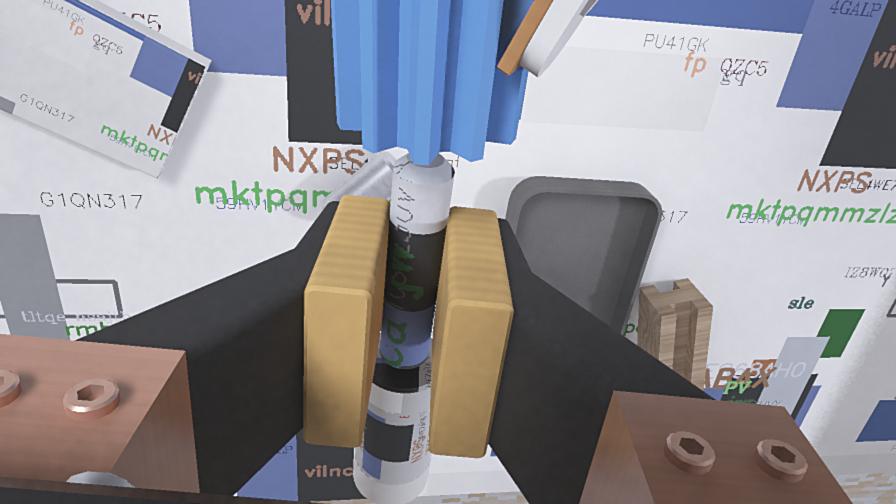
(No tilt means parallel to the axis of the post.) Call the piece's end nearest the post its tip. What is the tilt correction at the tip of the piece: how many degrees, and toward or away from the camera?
4° toward the camera

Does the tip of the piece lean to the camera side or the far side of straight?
It leans to the far side, by 4°.

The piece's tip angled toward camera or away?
away

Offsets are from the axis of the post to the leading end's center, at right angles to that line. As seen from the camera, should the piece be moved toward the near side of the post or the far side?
far

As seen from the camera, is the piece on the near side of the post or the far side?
near

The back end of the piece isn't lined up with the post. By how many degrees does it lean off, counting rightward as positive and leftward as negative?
-3°

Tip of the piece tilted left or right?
Right
